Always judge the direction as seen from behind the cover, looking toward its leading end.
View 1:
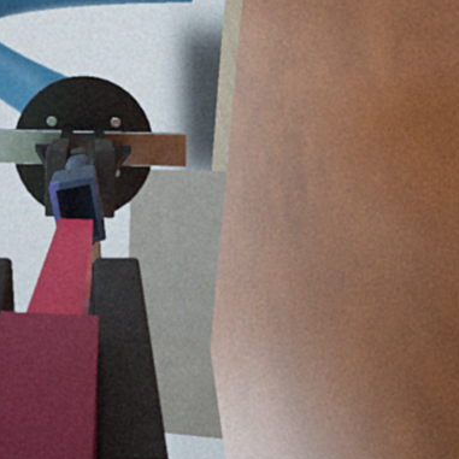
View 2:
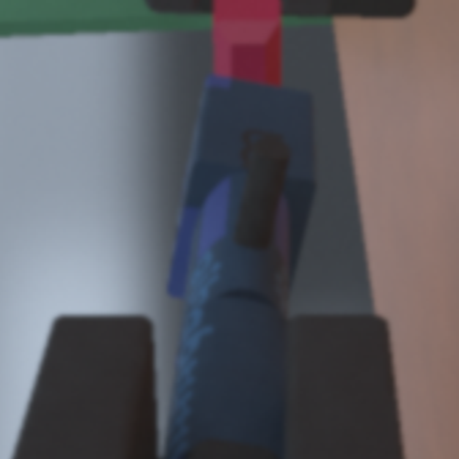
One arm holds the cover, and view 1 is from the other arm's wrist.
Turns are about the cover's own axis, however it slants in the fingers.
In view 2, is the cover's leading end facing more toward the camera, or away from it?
Away

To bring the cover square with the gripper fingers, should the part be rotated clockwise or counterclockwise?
Counterclockwise
